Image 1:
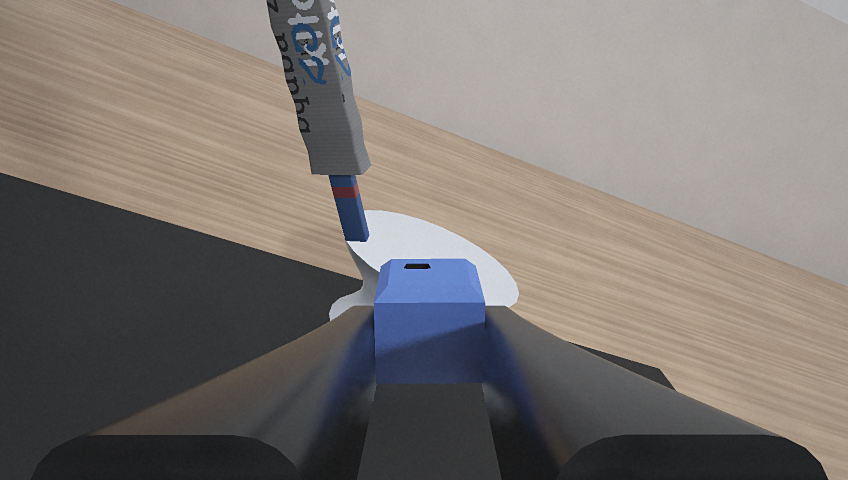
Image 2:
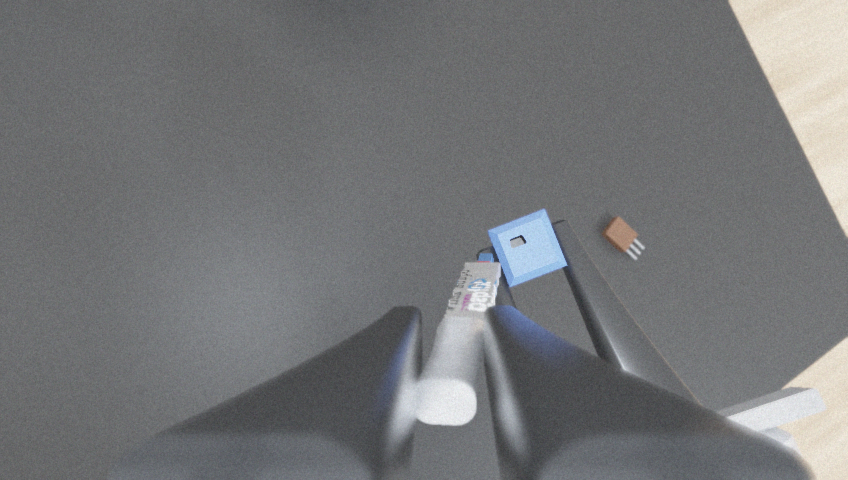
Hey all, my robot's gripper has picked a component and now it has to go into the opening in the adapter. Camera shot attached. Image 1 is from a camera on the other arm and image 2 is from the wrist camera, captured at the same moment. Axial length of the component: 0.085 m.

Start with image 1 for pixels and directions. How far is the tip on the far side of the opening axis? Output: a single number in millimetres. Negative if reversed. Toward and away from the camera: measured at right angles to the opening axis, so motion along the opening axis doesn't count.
-0.6
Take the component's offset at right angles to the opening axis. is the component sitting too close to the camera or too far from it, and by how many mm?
too close to the camera, 0.6 mm
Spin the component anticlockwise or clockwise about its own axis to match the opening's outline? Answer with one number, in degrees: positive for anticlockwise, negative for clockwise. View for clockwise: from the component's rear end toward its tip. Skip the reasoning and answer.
21
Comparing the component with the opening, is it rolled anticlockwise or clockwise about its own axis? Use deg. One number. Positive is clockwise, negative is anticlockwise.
21
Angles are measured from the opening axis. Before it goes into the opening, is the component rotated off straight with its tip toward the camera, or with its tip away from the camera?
It's rotated with its tip away from the camera.
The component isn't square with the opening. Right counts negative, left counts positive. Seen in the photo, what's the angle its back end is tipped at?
10°
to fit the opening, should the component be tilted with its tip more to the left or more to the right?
left
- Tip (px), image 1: (358, 238)
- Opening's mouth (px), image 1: (417, 266)
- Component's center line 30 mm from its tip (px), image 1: (314, 62)
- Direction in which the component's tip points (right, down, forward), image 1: [0.15, 0.85, 0.50]
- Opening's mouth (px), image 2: (517, 241)
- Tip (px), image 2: (486, 257)
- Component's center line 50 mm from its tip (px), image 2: (467, 319)
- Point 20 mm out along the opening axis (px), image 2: (520, 237)
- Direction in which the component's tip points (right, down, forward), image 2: [0.17, -0.22, 0.96]
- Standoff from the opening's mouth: 5.4 mm
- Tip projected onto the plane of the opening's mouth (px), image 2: (486, 257)
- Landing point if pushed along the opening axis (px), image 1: (359, 268)
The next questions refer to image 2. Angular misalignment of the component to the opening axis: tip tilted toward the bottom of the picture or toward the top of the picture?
Up
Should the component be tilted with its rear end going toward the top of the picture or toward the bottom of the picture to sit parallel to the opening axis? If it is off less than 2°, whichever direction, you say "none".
Up
